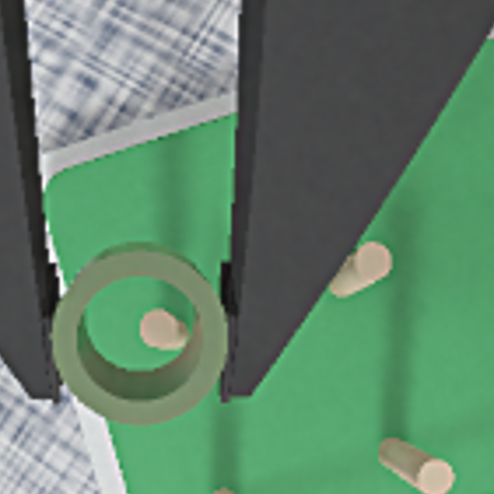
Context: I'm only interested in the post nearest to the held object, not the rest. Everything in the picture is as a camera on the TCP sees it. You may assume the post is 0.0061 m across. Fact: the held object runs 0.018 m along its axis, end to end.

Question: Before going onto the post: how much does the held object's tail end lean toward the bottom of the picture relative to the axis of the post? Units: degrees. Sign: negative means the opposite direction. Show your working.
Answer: Leading end at [139, 317]
10 mm back along its center line: [139, 329]
If it were straight, that would be at [131, 313]
The difference has a component of 15.1 px toward the bottom of the picture
At about 7.38 px/mm, that's 15.1 / 7.38 = 2.0 mm
Its tail end leans asin(2.0 / 10) = 12° that way, so its leading end points toward the top of the picture
Answer: 12

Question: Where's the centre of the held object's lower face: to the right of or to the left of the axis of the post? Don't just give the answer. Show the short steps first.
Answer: Leading end at [139, 317], post at [158, 328]
Gap along the axis ≈ 13.0 mm
Pushed straight on, it lands at [148, 321]
Its miss has a component of 9.8 px to the left
Scale that way ≈ 6.11 px/mm
Offset = 9.8 / 6.11 = 1.6 mm
Answer: left

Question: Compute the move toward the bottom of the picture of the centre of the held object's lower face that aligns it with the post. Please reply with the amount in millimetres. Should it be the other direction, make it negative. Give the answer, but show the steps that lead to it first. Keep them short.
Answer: Leading end at [139, 317], post at [158, 328]
Gap along the axis ≈ 13.0 mm
Pushed straight on, it lands at [148, 321]
Its miss has a component of 7.7 px toward the top of the picture
Scale that way ≈ 6.14 px/mm
Offset = 7.7 / 6.14 = 1.3 mm
Answer: 1.3

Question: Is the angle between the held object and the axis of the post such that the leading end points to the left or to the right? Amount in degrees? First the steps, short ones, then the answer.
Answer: Leading end at [139, 317]
10 mm back along its center line: [139, 329]
If it were straight, that would be at [131, 313]
The difference has a component of 7.9 px to the right
At about 7.32 px/mm, that's 7.9 / 7.32 = 1.1 mm
Its tail end leans asin(1.1 / 10) = 6° that way, so its leading end points to the left
Answer: left, 6°
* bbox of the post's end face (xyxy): [139, 309, 176, 347]
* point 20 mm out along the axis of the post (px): [145, 323]
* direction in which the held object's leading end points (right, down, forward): [0.09, -0.17, 0.98]
